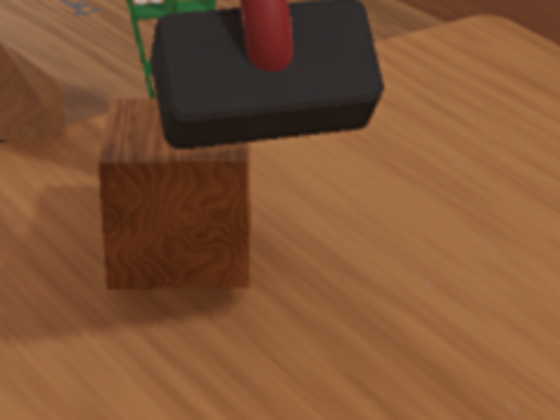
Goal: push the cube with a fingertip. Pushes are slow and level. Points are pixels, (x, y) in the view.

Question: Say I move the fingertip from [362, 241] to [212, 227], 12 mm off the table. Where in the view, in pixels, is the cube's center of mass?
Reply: [179, 191]

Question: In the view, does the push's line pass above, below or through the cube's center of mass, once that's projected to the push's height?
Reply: Through it

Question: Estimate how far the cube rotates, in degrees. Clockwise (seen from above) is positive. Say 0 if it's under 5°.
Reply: 0
